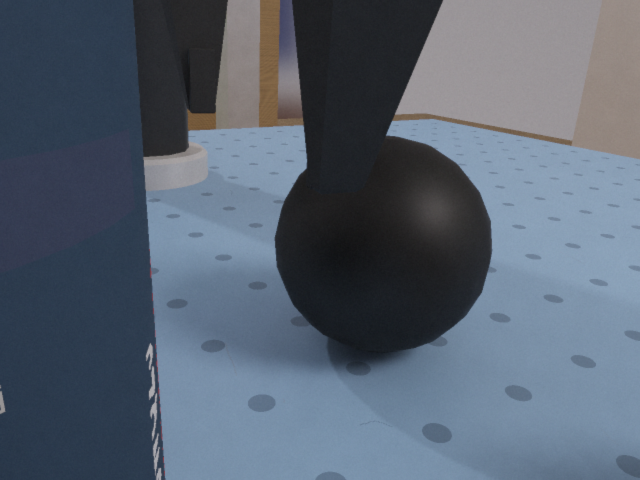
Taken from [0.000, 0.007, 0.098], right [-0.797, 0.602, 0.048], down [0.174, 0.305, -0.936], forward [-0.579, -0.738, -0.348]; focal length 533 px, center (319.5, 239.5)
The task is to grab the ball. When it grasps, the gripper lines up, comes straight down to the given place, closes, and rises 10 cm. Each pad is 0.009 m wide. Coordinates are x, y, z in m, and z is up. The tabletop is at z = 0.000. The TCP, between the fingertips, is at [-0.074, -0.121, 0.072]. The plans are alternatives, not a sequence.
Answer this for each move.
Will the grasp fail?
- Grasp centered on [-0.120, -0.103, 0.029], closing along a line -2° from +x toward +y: No
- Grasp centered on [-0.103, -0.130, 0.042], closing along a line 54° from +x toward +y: Yes
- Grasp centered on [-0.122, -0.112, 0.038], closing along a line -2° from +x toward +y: No
